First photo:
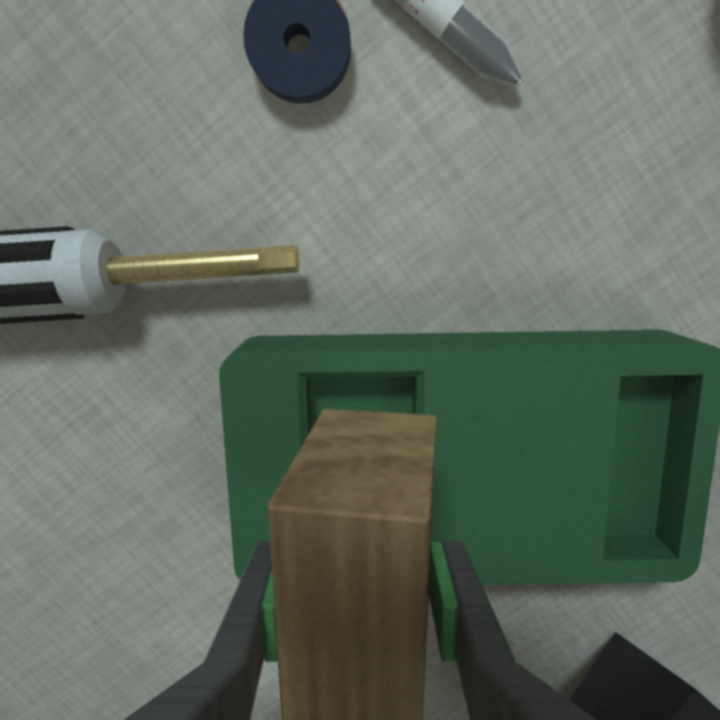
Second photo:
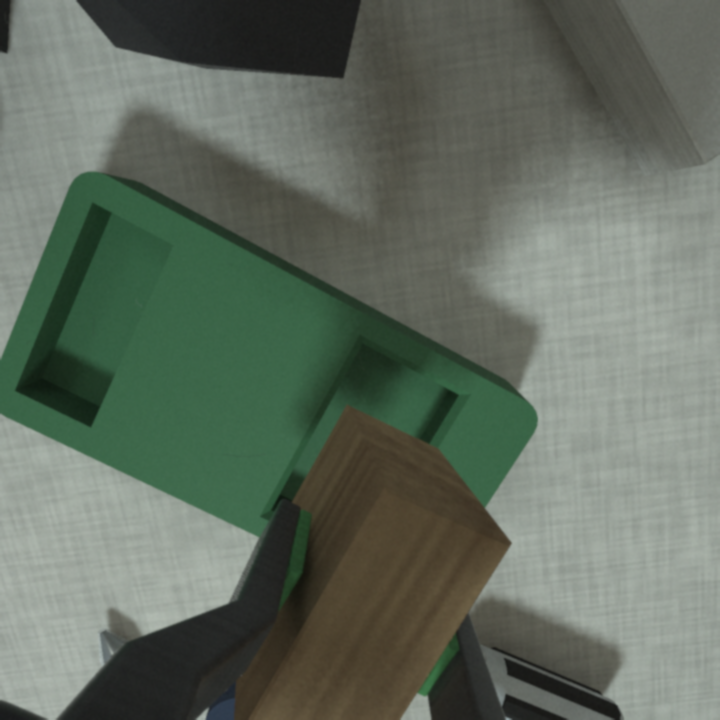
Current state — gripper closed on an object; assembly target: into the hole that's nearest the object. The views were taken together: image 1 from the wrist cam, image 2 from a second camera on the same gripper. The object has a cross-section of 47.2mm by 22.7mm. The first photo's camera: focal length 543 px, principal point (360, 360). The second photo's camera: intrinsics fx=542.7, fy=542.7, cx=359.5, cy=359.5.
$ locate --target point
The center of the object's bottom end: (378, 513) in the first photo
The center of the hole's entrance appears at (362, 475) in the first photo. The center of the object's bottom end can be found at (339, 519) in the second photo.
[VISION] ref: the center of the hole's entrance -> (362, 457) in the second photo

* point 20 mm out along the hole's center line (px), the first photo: (363, 513)
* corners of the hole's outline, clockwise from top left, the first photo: (305, 380), (417, 378), (415, 563), (312, 564)
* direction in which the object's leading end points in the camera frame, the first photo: [0.16, -0.29, 0.94]
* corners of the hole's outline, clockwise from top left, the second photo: (362, 345), (460, 397), (362, 558), (269, 513)
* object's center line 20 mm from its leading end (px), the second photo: (354, 577)
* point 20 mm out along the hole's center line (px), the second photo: (362, 492)
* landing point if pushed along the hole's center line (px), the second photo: (343, 465)
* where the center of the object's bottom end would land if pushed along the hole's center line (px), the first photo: (375, 459)
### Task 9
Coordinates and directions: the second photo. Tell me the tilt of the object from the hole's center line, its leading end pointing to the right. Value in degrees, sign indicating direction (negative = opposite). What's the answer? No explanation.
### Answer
-10
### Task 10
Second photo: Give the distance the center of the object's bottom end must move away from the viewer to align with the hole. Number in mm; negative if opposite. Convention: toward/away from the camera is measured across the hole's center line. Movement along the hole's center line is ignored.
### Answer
-2.5
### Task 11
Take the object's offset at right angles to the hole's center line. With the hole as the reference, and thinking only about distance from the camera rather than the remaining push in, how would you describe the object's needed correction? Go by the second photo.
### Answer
Closer to the camera
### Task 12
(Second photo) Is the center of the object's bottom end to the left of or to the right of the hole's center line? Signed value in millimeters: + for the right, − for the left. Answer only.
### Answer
-5.0
